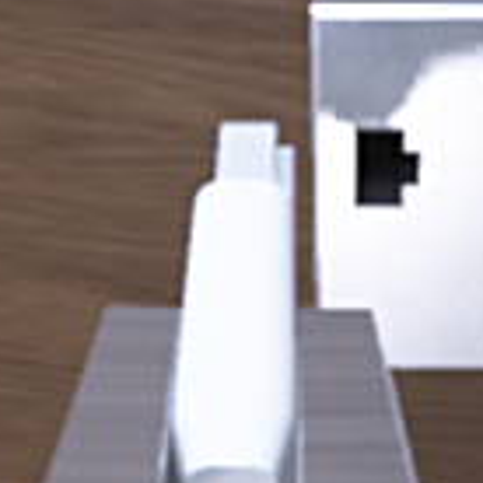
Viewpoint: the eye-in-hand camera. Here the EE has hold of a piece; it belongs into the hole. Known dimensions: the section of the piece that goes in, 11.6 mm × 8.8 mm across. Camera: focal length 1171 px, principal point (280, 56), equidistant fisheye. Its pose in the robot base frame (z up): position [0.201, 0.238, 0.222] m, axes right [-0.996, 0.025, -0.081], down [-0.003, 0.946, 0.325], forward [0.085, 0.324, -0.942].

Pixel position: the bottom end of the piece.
(248, 162)
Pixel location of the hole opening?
(378, 167)
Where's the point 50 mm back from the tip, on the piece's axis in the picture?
(234, 450)
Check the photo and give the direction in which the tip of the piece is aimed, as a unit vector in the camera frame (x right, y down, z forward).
[0.00, -0.47, 0.88]
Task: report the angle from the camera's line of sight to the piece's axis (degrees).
33°
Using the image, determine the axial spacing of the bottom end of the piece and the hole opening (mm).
9 mm
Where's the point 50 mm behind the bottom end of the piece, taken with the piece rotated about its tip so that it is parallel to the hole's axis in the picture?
(191, 385)
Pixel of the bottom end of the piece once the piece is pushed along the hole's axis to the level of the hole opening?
(255, 136)
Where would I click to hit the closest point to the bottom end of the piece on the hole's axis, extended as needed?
(378, 195)
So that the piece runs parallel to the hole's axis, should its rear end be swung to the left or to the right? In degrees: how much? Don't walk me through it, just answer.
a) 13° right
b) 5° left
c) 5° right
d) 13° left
b
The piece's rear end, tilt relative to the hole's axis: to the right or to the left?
right
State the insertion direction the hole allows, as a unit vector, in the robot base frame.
[0.00, 0.00, -1.00]
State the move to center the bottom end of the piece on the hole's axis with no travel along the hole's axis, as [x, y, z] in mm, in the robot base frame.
[-16.7, 4.5, 0.0]
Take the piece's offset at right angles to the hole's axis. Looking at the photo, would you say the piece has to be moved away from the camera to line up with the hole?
Yes
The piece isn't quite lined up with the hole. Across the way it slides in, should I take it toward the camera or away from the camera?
away
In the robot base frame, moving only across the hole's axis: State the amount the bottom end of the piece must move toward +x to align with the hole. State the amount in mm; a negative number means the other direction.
-17
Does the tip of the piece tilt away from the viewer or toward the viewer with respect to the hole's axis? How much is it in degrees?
toward, 9°
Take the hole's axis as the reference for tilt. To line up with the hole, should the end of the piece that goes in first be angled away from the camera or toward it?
away
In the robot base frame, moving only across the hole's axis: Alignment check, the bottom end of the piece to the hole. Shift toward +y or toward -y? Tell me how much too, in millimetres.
+y, 5 mm
